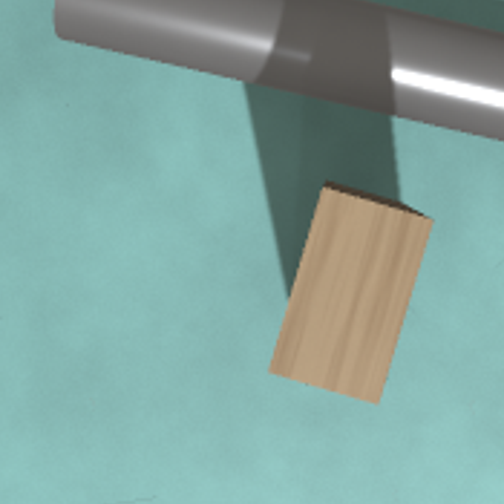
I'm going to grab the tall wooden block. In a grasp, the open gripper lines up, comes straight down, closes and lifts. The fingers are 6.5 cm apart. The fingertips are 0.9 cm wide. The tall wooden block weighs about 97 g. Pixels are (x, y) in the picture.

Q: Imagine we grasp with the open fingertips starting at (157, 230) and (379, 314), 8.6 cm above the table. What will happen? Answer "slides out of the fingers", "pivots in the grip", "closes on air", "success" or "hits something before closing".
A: hits something before closing
